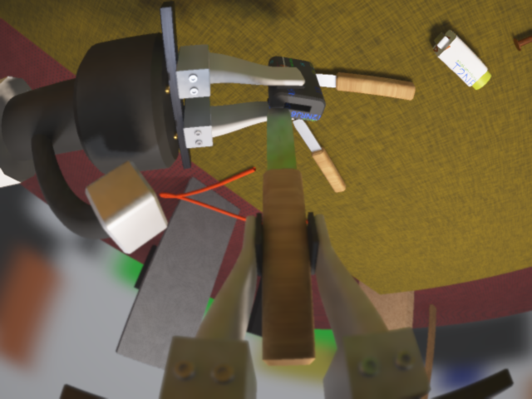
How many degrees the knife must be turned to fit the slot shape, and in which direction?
12° clockwise

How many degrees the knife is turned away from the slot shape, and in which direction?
12° counterclockwise

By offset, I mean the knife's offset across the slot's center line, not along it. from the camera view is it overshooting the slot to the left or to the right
to the left

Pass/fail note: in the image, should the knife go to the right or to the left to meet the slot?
To the right

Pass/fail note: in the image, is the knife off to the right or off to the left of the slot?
Off to the left
